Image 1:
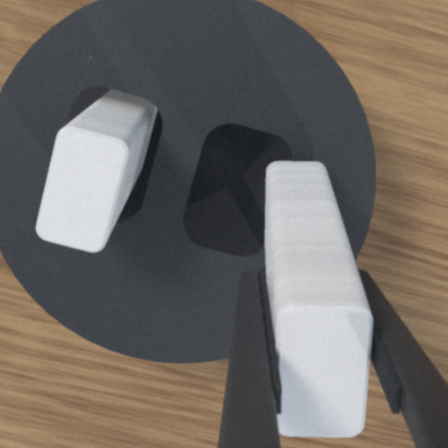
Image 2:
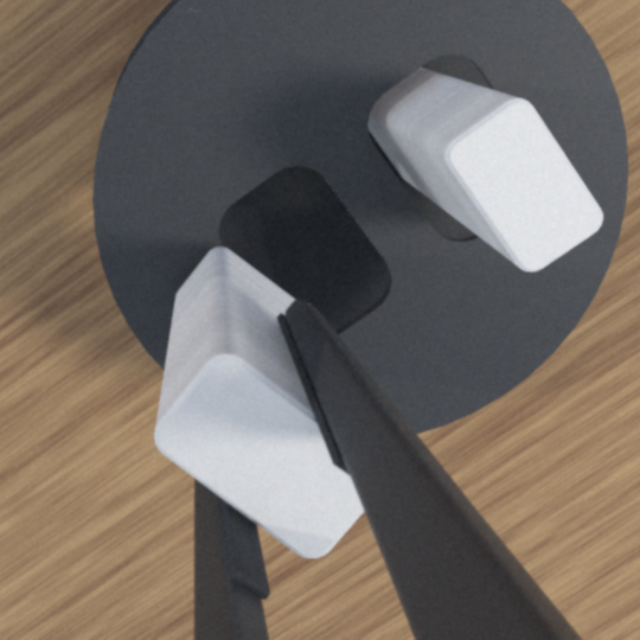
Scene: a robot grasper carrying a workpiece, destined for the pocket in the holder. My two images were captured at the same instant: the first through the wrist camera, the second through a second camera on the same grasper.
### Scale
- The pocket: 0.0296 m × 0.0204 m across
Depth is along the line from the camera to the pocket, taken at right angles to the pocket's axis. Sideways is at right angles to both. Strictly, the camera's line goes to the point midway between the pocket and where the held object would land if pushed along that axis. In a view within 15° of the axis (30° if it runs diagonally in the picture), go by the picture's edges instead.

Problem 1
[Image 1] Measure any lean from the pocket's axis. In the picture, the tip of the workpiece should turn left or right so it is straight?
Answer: left

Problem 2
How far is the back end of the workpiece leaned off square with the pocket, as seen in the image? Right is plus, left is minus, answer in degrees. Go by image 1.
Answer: -3°

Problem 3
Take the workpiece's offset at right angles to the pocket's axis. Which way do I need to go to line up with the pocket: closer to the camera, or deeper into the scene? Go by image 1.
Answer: Closer to the camera.

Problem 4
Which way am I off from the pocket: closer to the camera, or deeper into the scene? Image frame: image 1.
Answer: Deeper into the scene.

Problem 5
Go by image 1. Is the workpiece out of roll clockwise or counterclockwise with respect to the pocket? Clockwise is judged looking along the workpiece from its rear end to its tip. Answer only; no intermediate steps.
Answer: counterclockwise

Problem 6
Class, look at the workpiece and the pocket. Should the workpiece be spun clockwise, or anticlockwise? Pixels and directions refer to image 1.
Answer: clockwise

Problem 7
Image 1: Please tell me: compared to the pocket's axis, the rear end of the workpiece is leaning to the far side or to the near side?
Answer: far side

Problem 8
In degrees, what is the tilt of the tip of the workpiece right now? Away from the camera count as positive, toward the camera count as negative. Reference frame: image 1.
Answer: -6°

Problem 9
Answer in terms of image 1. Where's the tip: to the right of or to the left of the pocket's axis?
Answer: right

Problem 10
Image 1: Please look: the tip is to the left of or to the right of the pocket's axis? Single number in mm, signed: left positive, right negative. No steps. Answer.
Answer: -11.9
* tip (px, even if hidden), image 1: [294, 207]
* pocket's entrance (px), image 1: [237, 191]
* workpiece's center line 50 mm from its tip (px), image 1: [318, 352]
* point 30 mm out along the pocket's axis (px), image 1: [240, 240]
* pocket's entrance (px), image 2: [305, 257]
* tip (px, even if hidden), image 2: [247, 311]
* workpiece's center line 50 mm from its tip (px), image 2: [266, 438]
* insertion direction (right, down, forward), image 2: [-0.01, -0.23, 0.97]
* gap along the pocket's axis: 2.8 mm
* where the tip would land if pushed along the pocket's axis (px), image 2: [245, 305]
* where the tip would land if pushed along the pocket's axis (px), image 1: [293, 203]
